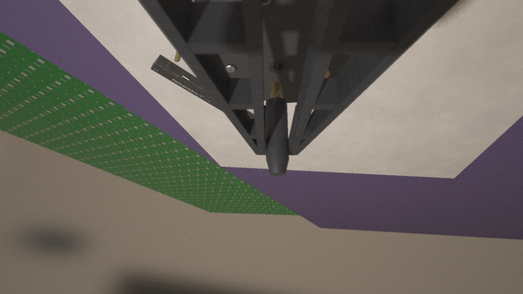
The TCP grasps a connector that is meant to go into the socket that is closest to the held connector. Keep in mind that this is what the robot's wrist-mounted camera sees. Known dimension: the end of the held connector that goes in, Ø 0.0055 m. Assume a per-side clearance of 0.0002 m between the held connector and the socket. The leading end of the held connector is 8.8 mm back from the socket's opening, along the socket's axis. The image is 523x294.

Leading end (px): (275, 83)
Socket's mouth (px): (278, 66)
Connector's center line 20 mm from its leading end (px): (276, 119)
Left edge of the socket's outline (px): (273, 67)
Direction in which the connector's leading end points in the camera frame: [0.00, -0.95, 0.32]
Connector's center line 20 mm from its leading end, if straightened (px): (280, 118)
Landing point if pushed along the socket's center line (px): (274, 69)

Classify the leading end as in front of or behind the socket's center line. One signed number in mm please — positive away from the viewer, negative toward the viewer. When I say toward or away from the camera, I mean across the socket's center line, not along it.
+1

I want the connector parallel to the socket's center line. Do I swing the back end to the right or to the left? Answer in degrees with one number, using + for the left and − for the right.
-4.8
